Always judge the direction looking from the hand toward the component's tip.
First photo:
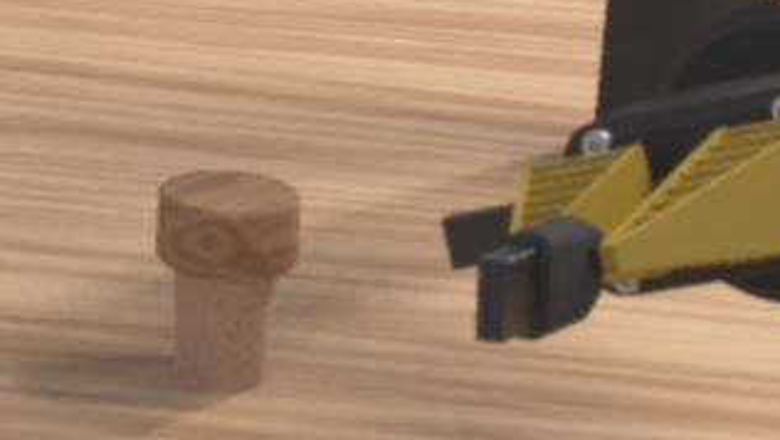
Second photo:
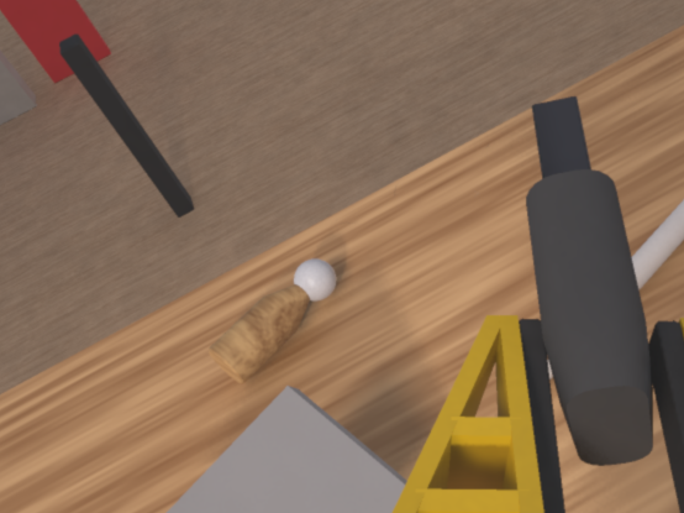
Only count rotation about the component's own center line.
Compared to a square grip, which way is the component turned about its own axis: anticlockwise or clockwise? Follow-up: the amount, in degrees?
16° anticlockwise

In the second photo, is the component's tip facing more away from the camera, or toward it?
away

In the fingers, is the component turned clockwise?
no
